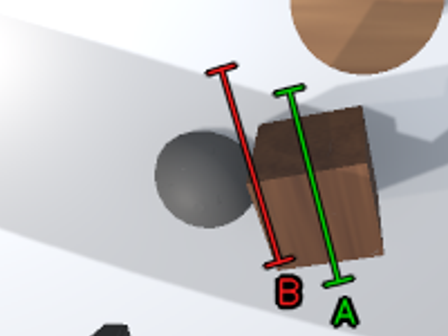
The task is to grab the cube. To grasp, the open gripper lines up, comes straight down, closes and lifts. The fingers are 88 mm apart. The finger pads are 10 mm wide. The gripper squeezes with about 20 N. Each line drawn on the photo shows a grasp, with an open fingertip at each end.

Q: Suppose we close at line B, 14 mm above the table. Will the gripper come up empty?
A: No
